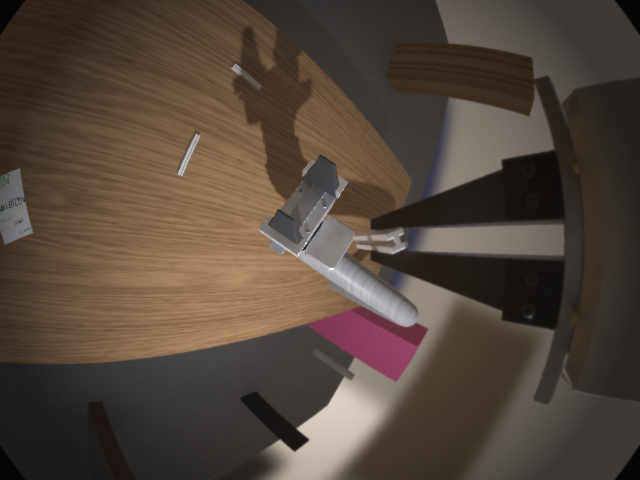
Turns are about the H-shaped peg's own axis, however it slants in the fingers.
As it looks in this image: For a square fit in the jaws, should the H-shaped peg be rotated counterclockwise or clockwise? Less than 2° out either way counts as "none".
clockwise
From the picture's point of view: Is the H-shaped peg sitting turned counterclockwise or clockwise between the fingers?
counterclockwise
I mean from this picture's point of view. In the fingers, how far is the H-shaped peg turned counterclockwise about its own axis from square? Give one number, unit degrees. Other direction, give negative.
21
